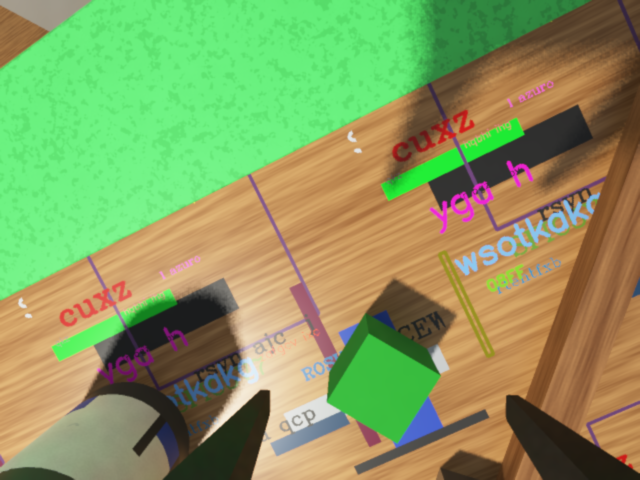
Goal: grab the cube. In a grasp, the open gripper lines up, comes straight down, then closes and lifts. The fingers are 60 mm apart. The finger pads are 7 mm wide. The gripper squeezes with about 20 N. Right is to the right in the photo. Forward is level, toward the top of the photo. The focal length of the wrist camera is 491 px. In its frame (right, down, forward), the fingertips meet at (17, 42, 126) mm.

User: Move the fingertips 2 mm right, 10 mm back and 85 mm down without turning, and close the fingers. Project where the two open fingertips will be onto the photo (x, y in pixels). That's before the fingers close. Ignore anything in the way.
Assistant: (305, 338) and (445, 340)

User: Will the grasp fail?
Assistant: Yes

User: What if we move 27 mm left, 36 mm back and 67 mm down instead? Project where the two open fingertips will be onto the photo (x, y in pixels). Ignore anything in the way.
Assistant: (229, 414) and (378, 417)

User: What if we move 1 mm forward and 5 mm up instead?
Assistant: (267, 402) and (512, 408)

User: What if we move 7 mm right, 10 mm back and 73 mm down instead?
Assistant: (315, 347) and (463, 349)

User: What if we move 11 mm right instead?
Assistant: (311, 401) and (548, 406)

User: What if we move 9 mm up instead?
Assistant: (264, 417) and (518, 423)

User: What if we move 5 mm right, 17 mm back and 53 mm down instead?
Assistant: (305, 383) and (470, 386)
